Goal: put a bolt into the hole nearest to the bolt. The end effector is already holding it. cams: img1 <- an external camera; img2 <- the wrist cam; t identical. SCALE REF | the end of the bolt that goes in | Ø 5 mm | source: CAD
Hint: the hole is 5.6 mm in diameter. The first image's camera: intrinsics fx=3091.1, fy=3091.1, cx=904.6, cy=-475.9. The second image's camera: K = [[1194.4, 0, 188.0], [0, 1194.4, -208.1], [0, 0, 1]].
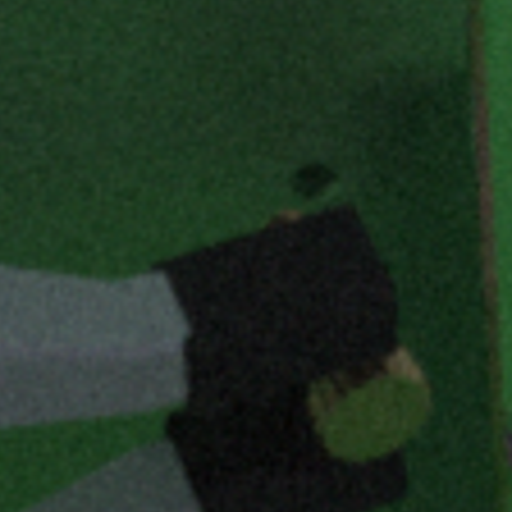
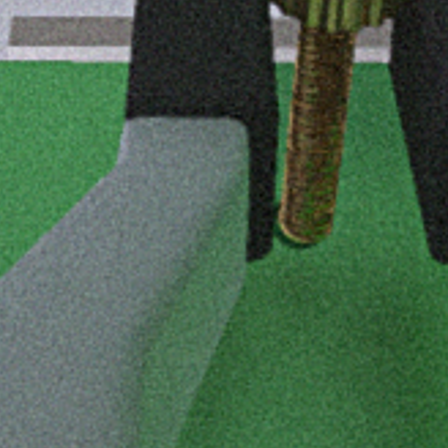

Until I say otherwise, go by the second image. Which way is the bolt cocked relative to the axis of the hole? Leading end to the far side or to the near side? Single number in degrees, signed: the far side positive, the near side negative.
-20

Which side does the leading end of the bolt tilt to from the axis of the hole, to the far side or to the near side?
near side

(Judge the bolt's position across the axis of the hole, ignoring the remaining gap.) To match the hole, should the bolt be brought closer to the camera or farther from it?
Farther

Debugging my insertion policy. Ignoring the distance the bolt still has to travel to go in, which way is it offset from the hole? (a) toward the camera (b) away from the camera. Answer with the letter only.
a
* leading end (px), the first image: (283, 225)
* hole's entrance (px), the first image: (314, 183)
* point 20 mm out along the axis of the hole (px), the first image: (311, 310)
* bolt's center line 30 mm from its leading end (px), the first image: (375, 414)
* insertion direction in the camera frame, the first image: [-0.15, -0.51, 0.85]
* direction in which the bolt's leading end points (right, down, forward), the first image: [-0.47, -0.50, 0.73]
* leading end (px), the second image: (305, 224)
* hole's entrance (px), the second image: (297, 221)
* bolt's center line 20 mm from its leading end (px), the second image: (326, 45)
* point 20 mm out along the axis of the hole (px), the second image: (313, 112)
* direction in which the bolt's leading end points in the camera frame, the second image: [-0.05, 0.91, 0.42]
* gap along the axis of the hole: 6 mm
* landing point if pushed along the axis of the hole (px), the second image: (301, 255)
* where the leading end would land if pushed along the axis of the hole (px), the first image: (284, 186)
